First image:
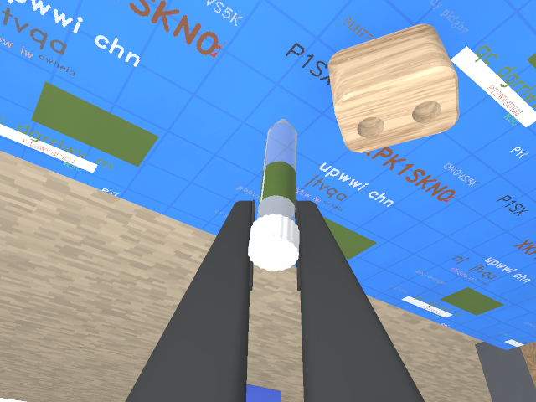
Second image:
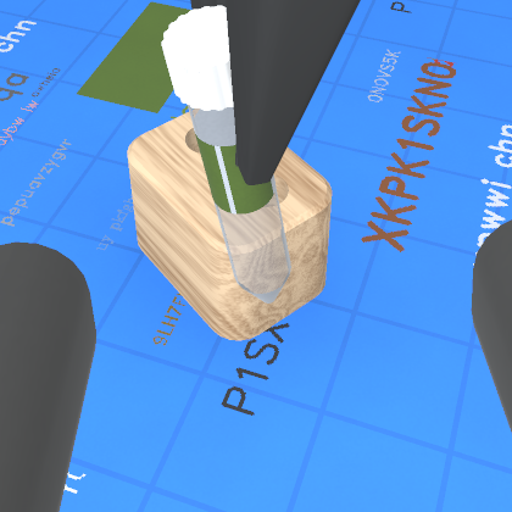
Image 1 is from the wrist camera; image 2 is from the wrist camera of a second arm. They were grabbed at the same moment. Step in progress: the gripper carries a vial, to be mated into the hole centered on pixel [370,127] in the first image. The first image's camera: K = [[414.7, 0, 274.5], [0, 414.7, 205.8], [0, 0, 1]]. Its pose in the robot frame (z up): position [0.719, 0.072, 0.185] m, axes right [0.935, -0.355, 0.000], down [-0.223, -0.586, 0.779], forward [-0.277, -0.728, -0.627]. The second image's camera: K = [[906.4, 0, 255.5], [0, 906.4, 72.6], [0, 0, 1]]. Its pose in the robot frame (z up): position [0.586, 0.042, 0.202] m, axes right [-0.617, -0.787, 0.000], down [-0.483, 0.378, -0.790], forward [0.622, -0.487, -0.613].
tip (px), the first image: [283, 122]
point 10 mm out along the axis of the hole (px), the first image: [373, 142]
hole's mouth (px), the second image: [264, 189]
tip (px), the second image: [268, 297]
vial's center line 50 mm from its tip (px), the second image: [232, 140]
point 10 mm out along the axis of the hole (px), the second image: [264, 161]
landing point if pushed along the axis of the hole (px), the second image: [268, 327]
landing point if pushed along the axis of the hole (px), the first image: [282, 106]
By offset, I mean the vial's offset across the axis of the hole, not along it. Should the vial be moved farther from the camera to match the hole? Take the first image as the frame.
Yes
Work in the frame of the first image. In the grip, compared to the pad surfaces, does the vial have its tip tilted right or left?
right
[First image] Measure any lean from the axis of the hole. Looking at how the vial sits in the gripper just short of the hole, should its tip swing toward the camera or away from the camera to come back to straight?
Its tip should swing 10° toward the camera.
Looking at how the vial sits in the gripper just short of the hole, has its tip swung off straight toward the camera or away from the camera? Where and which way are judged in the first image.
Its tip has swung 10° away from the camera.
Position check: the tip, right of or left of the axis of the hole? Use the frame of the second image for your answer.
right
